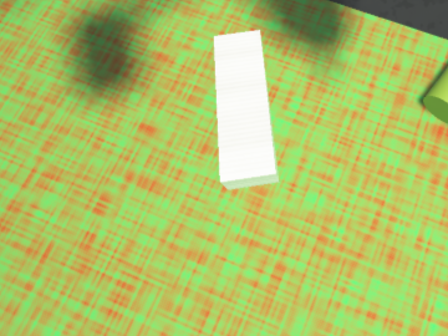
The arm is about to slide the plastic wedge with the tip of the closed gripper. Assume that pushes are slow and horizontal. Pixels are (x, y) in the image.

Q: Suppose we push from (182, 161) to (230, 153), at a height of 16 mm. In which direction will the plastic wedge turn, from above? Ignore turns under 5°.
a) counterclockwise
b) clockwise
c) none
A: a
